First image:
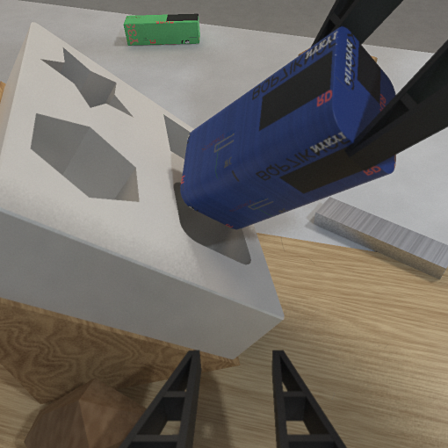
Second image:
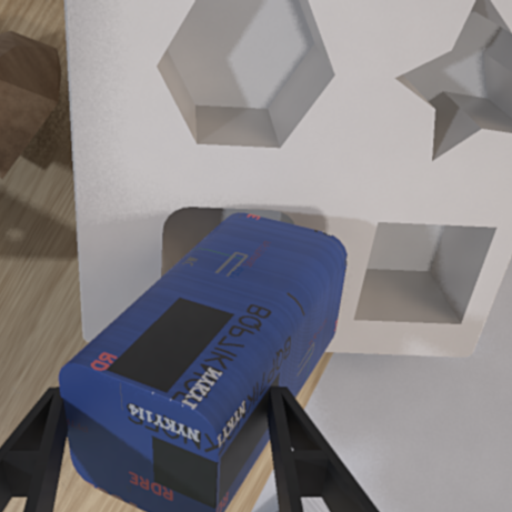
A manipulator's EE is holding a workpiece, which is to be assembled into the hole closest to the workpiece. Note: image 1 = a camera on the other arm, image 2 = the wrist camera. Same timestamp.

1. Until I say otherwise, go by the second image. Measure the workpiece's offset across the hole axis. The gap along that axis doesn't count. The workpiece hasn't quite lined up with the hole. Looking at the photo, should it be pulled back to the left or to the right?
It should be pulled back to the left.
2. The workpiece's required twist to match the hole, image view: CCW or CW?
CW
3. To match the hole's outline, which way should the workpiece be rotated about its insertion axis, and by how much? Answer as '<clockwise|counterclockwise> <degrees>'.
clockwise 3
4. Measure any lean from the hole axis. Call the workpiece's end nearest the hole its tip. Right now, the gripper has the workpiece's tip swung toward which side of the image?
Right
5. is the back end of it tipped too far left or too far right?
left
